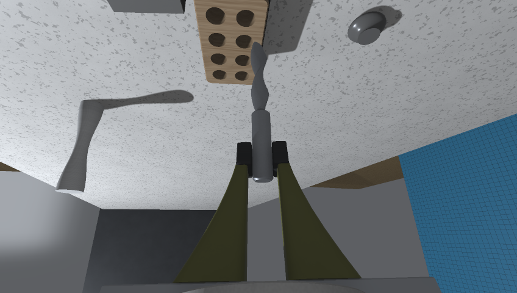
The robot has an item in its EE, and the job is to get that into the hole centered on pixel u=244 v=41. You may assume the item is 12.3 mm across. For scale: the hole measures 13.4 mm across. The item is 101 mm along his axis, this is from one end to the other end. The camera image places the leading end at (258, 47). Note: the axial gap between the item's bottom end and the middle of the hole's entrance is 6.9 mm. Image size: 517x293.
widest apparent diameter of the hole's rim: 17 px
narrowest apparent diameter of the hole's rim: 14 px
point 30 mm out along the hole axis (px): (244, 74)
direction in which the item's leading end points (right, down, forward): [-0.03, -0.93, 0.36]

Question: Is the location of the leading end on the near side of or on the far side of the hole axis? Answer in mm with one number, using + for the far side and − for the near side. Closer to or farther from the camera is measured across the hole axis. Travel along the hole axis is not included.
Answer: -1.5

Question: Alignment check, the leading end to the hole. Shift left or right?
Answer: left

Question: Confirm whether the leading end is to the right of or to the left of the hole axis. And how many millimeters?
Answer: right, 10.6 mm
